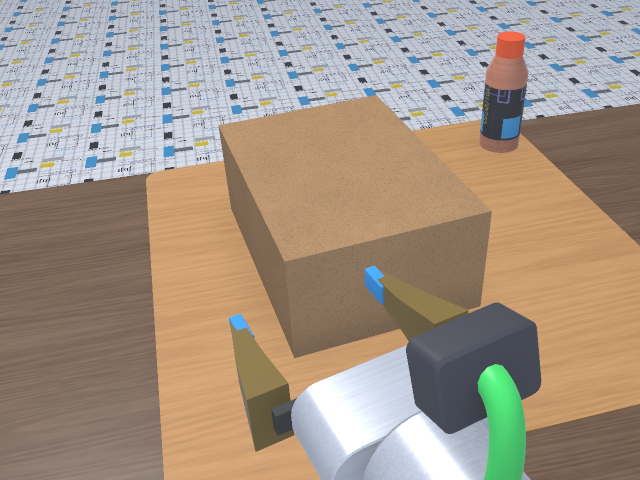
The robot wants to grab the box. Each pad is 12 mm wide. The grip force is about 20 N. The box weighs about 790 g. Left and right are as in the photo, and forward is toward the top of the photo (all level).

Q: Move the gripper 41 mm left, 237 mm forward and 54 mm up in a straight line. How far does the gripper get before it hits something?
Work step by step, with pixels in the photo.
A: Path of the gripper's tip: (305, 299) to (258, 70)
Height above the table: 94 mm to 148 mm
Nothing is in the way.
Answer: All the way
